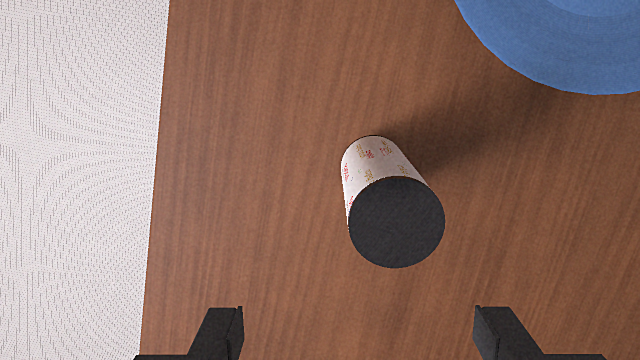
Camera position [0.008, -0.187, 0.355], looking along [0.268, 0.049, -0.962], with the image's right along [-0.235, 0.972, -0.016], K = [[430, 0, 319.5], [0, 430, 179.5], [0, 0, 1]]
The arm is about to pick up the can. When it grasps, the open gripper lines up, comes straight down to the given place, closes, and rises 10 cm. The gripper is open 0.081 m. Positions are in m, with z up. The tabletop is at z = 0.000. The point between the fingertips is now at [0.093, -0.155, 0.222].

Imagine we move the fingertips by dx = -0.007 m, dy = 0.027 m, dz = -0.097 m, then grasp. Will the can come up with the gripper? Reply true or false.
true

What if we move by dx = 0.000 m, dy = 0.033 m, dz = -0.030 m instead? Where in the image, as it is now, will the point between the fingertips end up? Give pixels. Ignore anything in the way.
[429, 296]

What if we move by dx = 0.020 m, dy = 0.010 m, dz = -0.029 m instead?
[364, 326]

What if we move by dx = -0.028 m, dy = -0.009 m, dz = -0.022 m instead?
[350, 219]
